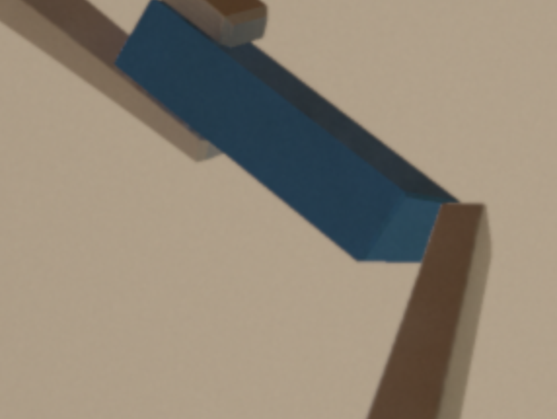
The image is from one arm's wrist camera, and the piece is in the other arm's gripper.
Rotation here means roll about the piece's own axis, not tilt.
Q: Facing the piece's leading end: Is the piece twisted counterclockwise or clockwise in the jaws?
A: clockwise
